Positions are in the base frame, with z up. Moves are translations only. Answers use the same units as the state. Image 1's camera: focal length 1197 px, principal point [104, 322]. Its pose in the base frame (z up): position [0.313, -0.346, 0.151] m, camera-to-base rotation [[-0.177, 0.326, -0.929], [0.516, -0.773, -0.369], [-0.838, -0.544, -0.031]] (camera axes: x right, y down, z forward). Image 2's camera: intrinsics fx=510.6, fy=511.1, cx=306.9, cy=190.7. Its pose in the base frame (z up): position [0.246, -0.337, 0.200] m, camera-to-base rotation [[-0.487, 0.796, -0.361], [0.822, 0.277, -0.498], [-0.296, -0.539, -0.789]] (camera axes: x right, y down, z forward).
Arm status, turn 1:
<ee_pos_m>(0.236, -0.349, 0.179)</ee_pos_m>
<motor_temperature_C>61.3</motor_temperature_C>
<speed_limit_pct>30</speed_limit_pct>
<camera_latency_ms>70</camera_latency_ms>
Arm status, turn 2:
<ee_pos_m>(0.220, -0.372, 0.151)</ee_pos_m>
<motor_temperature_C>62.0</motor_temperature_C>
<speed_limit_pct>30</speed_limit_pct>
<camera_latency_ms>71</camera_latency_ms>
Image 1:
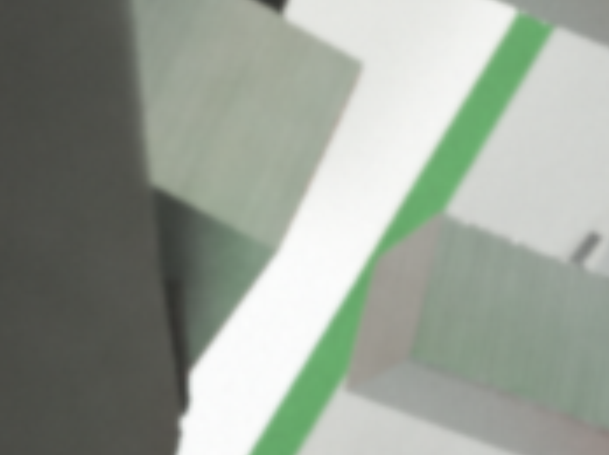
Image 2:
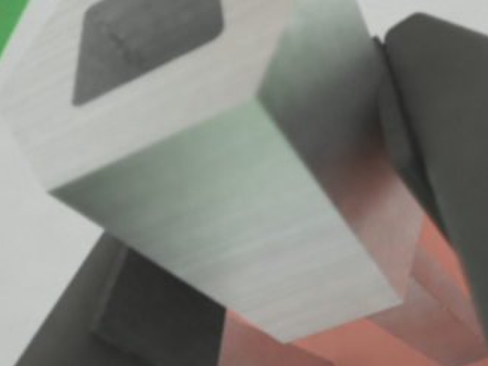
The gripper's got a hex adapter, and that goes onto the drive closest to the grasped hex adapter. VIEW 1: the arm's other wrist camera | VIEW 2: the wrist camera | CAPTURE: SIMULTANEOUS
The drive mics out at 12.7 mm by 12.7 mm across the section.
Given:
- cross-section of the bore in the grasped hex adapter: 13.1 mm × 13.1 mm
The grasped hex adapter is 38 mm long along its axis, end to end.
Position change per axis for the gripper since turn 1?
(-0.016, -0.023, -0.028)
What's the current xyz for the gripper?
(0.220, -0.372, 0.151)
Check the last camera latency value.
71 ms
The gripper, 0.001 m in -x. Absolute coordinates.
(0.219, -0.372, 0.151)
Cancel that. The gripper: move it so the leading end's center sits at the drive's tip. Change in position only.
(-0.004, -0.001, -0.013)
